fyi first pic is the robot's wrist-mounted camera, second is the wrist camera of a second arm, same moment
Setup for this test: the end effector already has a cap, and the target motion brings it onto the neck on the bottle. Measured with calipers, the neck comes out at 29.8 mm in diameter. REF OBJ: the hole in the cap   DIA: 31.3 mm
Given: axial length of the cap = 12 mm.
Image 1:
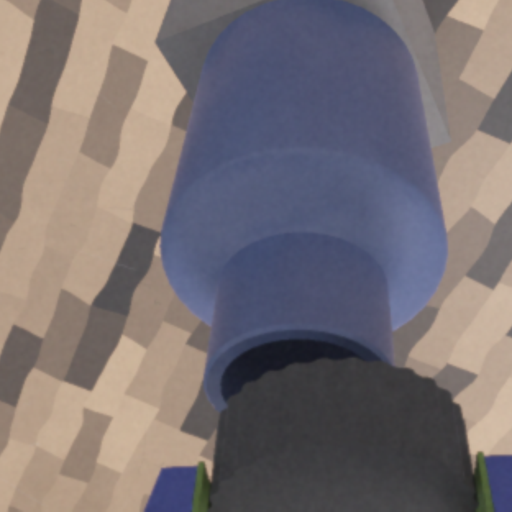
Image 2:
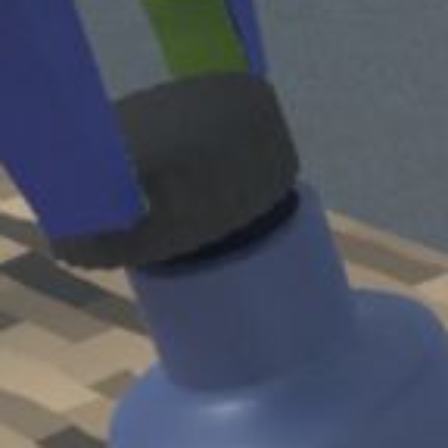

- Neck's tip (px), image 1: (299, 389)
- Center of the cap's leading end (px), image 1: (341, 432)
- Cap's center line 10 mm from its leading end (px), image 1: (342, 501)
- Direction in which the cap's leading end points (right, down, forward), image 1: [-0.01, -0.60, 0.80]
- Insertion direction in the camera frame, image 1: [0.00, -0.58, 0.81]
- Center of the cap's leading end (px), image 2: (177, 205)
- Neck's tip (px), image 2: (219, 223)
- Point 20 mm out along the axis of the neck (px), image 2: (173, 97)
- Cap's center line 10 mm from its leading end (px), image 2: (152, 142)
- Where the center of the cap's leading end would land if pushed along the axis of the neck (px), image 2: (192, 245)
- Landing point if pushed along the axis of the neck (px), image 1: (340, 394)
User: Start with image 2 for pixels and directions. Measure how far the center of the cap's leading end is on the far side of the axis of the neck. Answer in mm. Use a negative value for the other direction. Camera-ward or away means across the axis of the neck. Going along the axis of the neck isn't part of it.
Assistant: -4
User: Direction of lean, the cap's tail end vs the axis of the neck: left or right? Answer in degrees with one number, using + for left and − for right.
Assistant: 1
